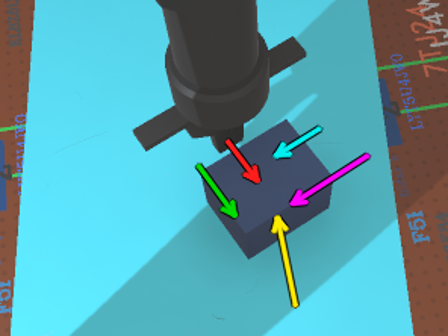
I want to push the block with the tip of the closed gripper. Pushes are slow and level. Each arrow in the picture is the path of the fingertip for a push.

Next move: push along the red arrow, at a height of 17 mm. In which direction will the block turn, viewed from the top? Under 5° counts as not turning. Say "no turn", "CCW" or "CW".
no turn
